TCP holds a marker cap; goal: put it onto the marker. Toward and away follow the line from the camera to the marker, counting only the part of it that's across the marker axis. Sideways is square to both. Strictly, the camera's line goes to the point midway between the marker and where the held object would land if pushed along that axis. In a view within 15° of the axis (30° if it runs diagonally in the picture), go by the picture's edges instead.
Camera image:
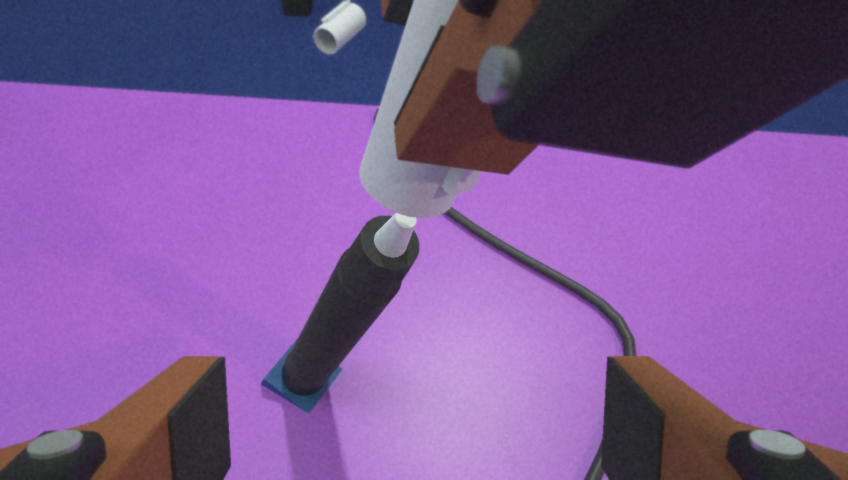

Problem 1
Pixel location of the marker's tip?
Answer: [406, 218]
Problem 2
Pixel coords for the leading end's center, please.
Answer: [407, 183]
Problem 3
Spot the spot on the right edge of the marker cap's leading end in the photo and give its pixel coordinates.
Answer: [451, 205]
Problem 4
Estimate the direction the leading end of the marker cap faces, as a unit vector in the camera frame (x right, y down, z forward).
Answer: [-0.31, 0.69, 0.66]
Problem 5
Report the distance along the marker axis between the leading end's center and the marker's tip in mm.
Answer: 13 mm
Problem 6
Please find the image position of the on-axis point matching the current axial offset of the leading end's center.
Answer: [428, 184]
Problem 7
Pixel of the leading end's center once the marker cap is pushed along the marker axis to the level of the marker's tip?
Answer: [386, 218]
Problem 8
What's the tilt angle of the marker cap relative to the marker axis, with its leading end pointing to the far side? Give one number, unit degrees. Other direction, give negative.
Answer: -13
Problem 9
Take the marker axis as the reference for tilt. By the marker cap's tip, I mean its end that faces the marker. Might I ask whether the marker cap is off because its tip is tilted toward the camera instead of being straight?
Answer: Yes
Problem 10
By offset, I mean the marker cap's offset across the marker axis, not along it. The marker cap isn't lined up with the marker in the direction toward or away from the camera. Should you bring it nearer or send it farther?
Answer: Farther
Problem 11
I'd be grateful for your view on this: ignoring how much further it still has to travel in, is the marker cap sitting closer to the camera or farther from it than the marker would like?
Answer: closer
